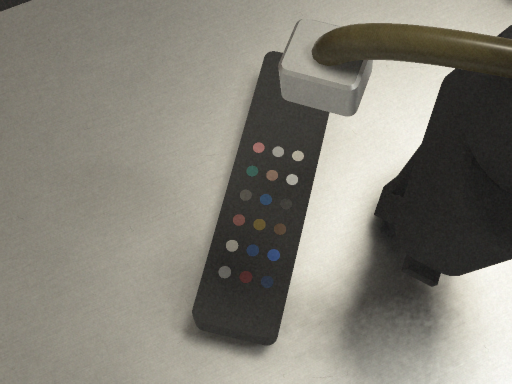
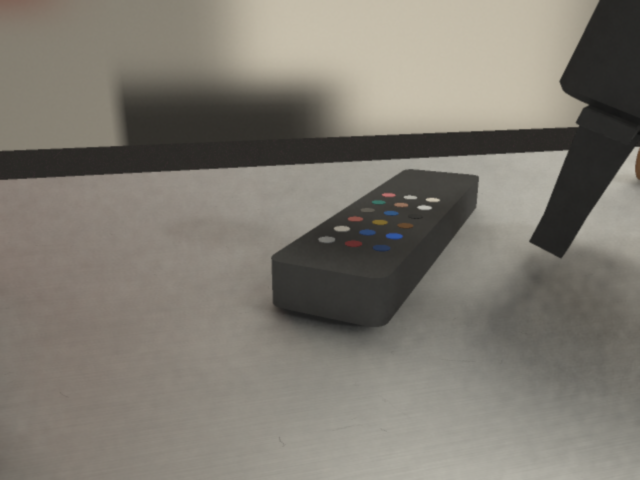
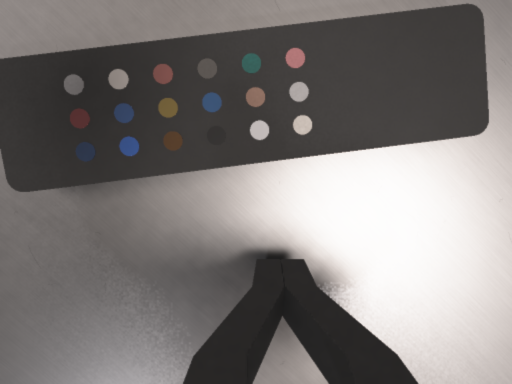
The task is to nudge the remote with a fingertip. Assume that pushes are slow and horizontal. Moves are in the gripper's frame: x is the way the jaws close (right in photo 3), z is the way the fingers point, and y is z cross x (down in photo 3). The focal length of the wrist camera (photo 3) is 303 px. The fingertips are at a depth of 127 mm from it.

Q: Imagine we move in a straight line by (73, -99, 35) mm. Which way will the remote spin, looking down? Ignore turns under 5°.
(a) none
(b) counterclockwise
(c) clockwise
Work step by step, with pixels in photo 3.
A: The push goes from (279, 274) to (466, 18).
In photo 3, it goes mostly up.
The center of mass is at (244, 103).
The push's line passes right of the center of mass.
Pushing up, right of the center of mass, turns it counterclockwise.
Answer: b

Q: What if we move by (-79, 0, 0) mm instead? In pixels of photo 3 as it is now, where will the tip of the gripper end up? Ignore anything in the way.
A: (88, 274)

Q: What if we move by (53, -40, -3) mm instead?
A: (432, 191)
